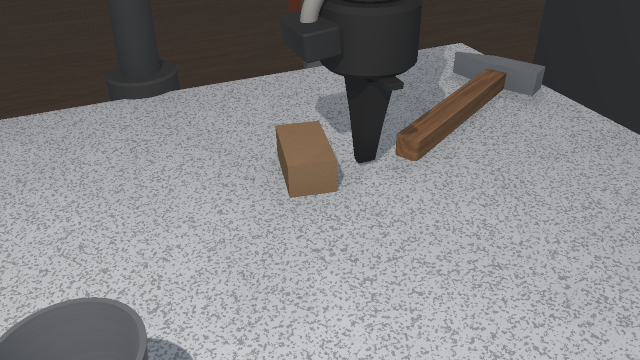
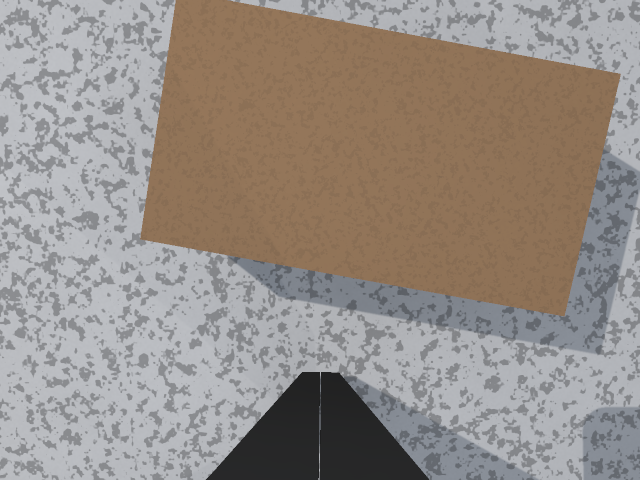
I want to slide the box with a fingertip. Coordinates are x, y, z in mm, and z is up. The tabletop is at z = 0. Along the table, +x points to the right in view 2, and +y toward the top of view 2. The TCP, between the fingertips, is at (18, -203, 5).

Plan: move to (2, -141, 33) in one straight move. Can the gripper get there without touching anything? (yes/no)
no

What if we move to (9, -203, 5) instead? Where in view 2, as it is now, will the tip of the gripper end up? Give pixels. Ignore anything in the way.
(283, 405)
